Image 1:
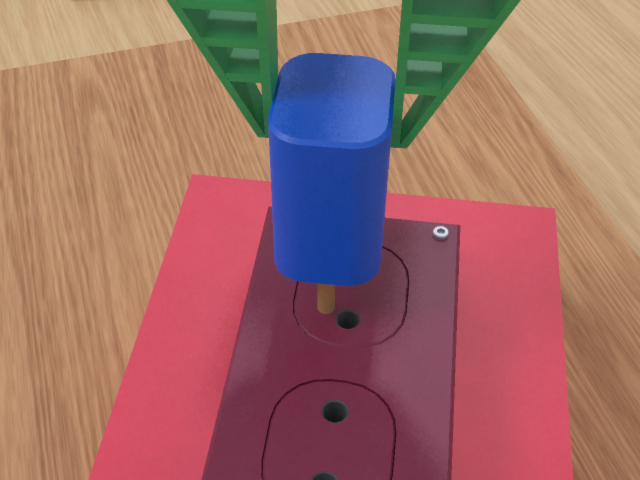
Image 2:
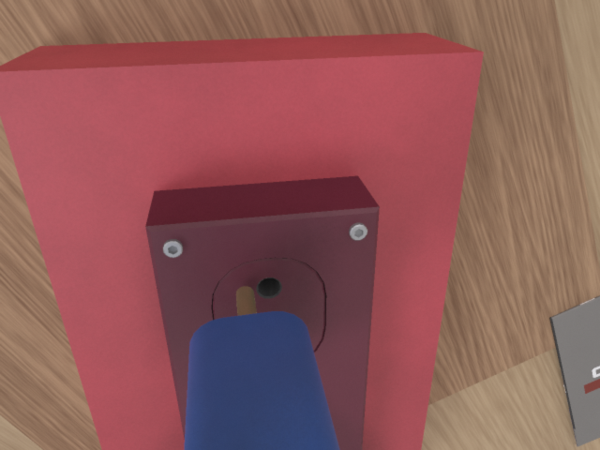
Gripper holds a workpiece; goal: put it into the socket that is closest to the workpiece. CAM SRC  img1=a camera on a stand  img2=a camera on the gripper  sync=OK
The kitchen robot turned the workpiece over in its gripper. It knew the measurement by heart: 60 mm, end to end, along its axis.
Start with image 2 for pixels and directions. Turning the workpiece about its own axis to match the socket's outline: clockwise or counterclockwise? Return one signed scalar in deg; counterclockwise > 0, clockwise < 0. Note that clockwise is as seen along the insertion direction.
-1

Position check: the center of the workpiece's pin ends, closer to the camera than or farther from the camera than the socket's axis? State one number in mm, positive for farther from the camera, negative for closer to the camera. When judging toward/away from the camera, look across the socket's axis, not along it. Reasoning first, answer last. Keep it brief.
Image 2: tip at (248, 322), socket at (270, 318)
Image 1: tip at (329, 280), socket at (351, 291)
Let g be the gap along the axis, d the offset away from image 2's camera, and s the offset to the right in image 2
s ≈ -5.9 mm
In image 2 it looks 0.1 mm out along the axis: 0.63 g + 0.78 d + 0.03 s = 0.1
In image 1 it looks 2.5 mm out along the axis: 0.65 g - 0.76 d - 0.01 s = 2.5
Solving: g = 2.1 mm, d = -1.4 mm
Answer: -1.4
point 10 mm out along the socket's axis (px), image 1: (353, 265)
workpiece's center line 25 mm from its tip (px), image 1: (331, 212)
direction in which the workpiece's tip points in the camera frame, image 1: [-0.01, 0.69, 0.72]
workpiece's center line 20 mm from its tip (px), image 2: (254, 381)
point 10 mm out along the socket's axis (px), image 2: (275, 344)
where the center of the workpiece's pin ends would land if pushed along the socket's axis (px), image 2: (247, 317)
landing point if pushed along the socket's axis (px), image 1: (329, 285)
